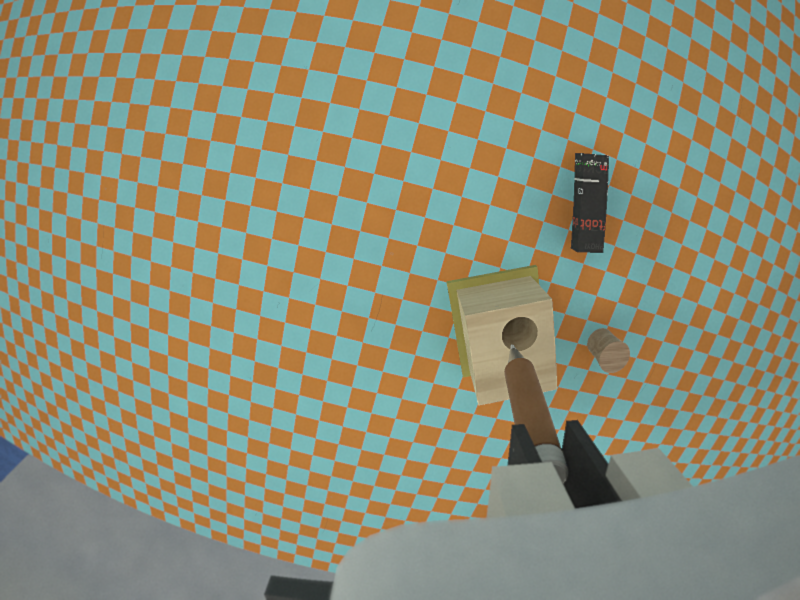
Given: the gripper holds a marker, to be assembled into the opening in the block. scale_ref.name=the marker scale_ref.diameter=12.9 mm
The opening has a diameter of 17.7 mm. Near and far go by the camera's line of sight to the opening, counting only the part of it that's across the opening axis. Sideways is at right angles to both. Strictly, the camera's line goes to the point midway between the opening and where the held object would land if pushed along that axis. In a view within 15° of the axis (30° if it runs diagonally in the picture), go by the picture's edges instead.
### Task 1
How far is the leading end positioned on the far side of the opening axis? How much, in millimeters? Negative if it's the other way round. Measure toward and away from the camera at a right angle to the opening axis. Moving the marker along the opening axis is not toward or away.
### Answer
3.2
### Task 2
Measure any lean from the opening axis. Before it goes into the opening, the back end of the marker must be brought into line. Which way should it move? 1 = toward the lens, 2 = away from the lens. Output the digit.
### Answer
2
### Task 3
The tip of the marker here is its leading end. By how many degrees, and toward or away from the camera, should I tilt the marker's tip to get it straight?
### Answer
3.2 degrees, toward the camera.
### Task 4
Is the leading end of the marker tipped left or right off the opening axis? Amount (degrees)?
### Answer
Right, 4.5 degrees
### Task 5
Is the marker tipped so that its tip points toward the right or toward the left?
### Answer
Its tip points toward the right.
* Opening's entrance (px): (519, 334)
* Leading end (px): (512, 345)
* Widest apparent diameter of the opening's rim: 37 px
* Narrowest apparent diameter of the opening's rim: 33 px
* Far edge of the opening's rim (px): (527, 348)
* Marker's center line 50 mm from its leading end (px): (528, 402)
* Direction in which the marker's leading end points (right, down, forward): [0.12, -0.32, 0.94]
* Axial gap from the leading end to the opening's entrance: 0.3 mm
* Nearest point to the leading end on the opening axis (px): (520, 334)
